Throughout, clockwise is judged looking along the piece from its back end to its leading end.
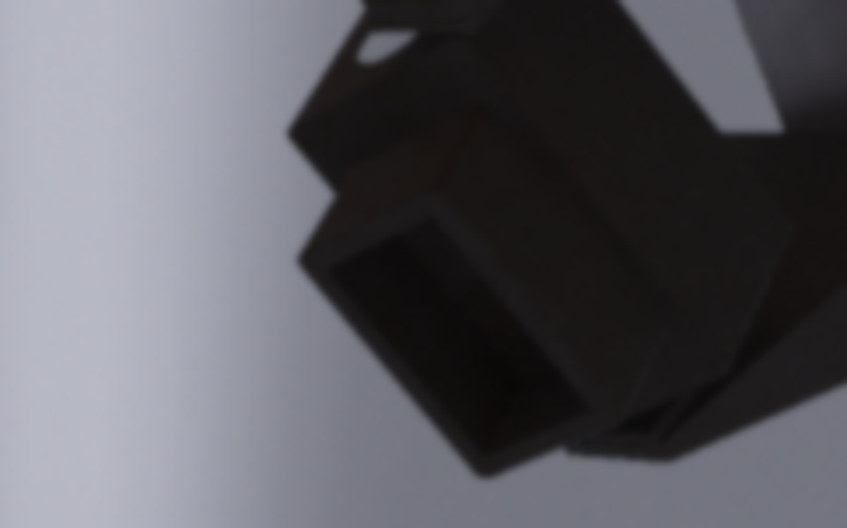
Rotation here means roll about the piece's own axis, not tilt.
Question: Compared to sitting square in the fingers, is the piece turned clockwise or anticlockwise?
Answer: Clockwise
